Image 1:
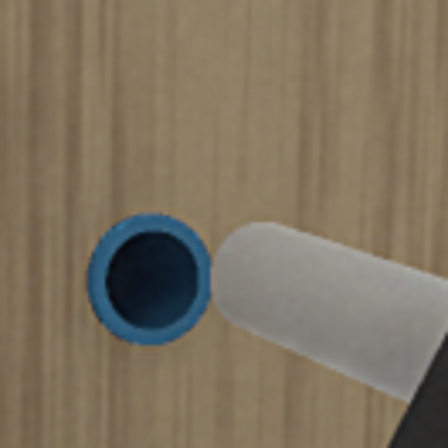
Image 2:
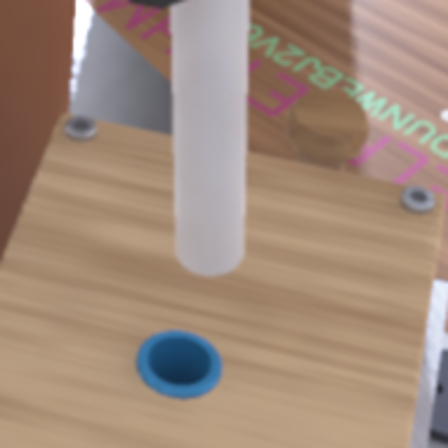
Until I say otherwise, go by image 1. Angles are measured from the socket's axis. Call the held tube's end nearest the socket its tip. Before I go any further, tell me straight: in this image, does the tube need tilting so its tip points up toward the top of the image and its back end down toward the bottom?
No
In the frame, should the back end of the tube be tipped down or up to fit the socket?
up
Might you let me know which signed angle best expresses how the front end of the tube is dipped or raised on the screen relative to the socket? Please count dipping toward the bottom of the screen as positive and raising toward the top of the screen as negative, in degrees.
-4°
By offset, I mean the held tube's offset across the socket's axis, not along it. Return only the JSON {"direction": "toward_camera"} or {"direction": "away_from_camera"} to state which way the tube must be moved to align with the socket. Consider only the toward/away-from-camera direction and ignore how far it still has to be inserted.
{"direction": "toward_camera"}
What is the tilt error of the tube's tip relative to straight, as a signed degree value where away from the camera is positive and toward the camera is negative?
-5°
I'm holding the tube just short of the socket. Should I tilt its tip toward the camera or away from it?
Away from the camera.
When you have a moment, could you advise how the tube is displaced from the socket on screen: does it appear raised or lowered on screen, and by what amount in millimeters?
Raised, 3 mm
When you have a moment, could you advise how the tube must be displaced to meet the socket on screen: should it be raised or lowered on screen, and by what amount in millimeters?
Lowered, 3 mm
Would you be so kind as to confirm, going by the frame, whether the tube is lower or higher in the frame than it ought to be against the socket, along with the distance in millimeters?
Higher, 3 mm
